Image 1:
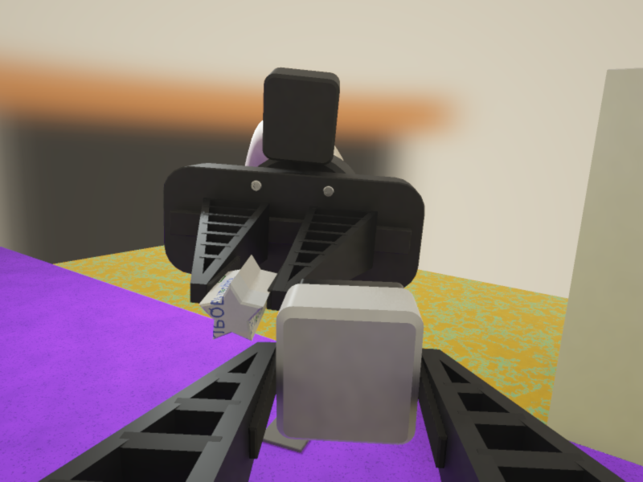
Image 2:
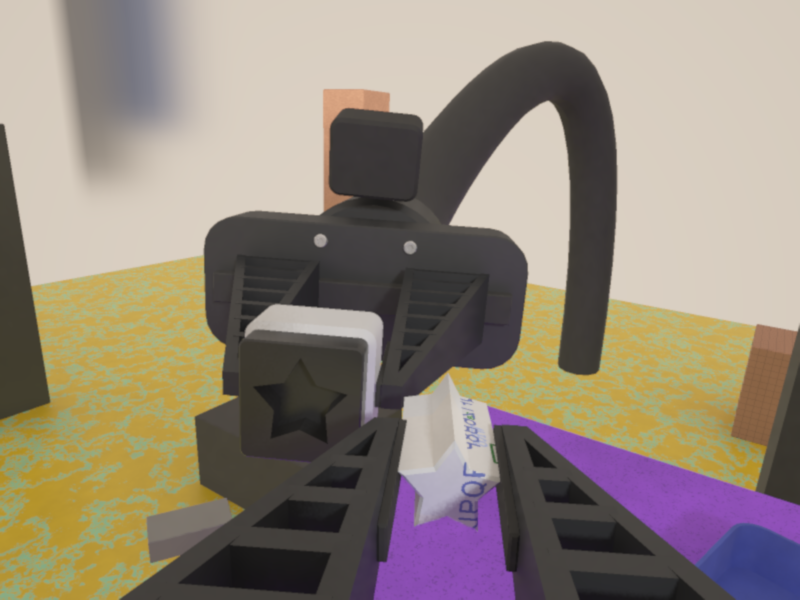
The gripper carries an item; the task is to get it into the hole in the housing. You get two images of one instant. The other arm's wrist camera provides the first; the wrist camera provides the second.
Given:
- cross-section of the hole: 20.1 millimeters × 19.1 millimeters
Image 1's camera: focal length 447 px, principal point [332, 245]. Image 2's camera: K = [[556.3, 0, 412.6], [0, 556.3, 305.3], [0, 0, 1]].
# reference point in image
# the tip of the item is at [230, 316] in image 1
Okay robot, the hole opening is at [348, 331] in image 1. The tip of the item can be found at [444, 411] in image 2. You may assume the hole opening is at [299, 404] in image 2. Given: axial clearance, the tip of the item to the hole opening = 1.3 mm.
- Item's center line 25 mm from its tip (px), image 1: [250, 284]
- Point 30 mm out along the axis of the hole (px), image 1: [349, 290]
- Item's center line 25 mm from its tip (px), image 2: [448, 479]
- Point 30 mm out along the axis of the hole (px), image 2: [252, 486]
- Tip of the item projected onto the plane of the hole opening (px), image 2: [444, 408]
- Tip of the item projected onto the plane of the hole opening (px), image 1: [229, 318]
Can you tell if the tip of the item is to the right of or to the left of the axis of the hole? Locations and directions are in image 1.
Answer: Left
